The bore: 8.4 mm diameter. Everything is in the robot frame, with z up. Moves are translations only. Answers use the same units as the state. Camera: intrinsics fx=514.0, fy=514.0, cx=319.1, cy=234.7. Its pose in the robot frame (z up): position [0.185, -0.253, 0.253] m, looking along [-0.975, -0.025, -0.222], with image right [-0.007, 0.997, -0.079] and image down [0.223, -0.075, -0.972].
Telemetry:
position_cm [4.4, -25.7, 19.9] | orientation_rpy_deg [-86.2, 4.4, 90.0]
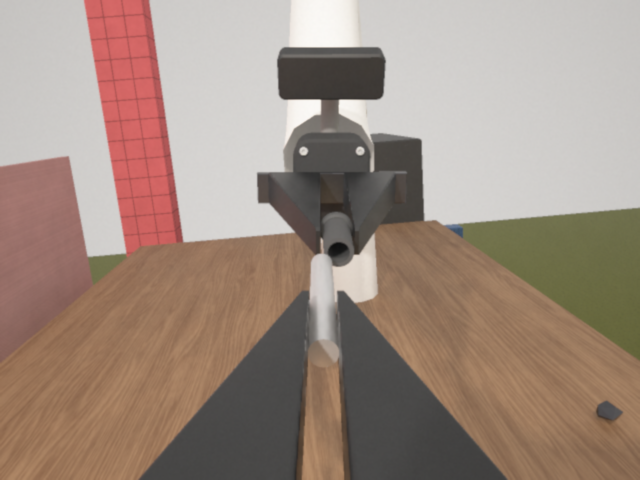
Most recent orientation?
[-86.2, 4.4, 90.0]
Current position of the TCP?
[4.4, -25.7, 19.9]
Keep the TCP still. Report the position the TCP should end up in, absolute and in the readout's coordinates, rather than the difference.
[4.4, -25.7, 19.9]
